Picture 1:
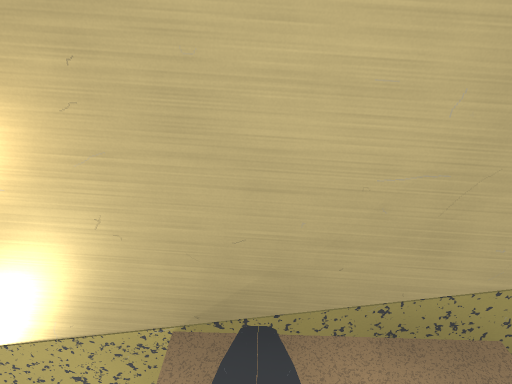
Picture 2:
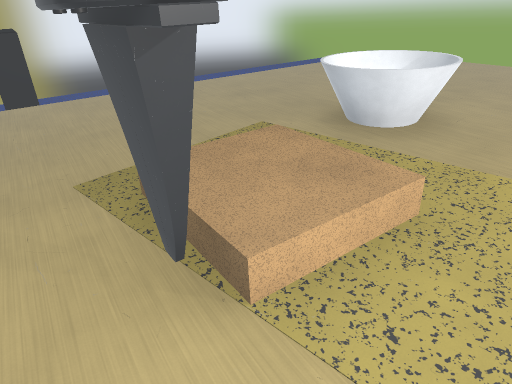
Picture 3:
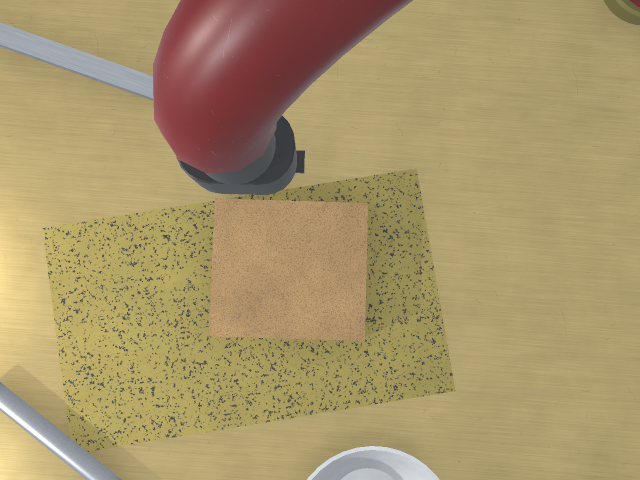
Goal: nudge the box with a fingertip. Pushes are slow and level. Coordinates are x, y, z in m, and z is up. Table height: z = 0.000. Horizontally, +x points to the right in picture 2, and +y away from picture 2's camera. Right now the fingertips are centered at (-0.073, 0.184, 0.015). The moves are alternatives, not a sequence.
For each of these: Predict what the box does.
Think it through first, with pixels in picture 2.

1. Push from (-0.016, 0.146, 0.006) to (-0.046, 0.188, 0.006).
Center of mass: (268, 185)
Path: (289, 319) to (229, 262)
Looking along the push, its line passes 0.063 m left of the center of mass.
Pushing on the left turns it clockwise.
Answer: It slides, and turns clockwise by about 15° (seen from above).

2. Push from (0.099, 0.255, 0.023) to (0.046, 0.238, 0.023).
Center of mass: (268, 185)
Path: (446, 173) to (375, 187)
Looking along the push, its line passes 0.045 m left of the center of mass.
Pushing on the left turns it clockwise.
Answer: It slides, and turns clockwise by about 10° (seen from above).

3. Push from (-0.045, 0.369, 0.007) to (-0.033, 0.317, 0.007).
Center of mass: (268, 185)
Path: (242, 145) to (253, 166)
Looking along the push, its line passes 0.001 m left of the center of mass.
That leaves almost no lever to turn it.
Answer: It slides along with almost no turn.

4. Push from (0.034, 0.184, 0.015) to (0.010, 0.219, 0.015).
Center of mass: (268, 185)
Path: (381, 248) to (322, 215)
The line of the push goes through the center of mass.
That leaves almost no lever to turn it.
Answer: It slides along with almost no turn.

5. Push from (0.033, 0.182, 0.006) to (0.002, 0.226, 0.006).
Center of mass: (268, 185)
Path: (377, 264) to (308, 222)
Looking along the push, its line passes 0.002 m left of the center of mass.
That leaves almost no lever to turn it.
Answer: It slides along with almost no turn.
